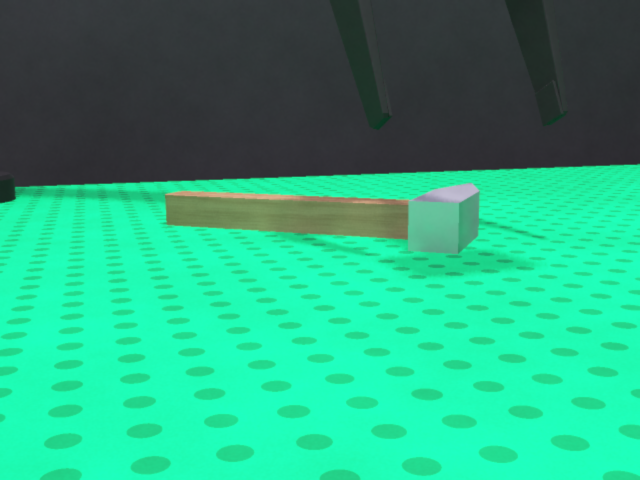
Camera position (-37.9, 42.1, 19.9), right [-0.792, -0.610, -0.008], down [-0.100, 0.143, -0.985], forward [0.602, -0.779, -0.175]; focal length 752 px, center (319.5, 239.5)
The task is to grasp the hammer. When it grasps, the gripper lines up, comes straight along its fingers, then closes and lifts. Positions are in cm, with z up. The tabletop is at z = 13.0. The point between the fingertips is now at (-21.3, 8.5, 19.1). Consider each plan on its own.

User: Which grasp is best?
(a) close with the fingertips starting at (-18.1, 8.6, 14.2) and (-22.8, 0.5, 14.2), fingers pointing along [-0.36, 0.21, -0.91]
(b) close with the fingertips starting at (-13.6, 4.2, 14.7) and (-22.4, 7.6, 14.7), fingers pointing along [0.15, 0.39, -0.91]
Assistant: (b)
